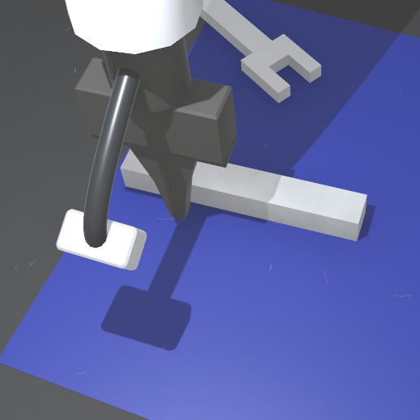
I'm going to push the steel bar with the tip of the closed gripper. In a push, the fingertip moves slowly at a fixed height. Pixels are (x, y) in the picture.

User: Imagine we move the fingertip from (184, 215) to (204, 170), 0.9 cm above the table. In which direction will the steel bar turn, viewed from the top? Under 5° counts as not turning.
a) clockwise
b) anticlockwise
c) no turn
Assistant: a
